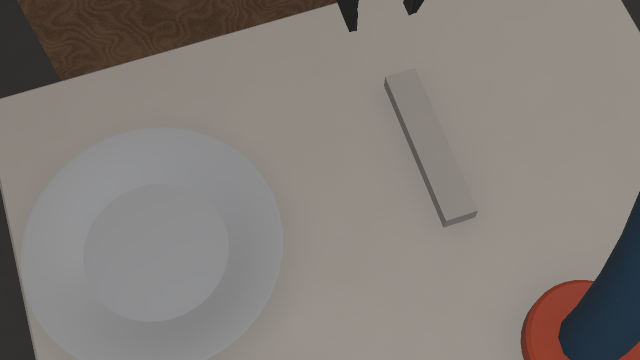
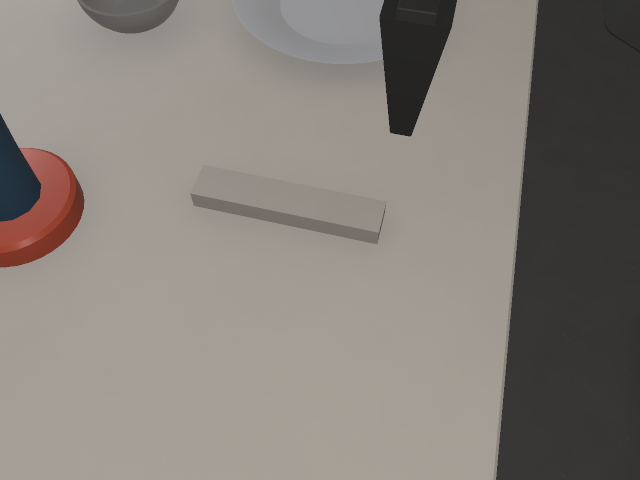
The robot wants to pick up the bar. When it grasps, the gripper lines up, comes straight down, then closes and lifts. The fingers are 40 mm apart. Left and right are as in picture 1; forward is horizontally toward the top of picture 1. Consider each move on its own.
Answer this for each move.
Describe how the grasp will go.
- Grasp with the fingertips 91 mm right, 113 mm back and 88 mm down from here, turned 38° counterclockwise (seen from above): The fingers miss it, and close on air.
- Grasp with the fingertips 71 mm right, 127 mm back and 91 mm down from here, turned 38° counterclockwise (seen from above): A finger catches its edge, and pushes it aside.
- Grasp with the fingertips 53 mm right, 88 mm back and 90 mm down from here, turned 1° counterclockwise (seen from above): It's held firmly, and lifts cleanly.
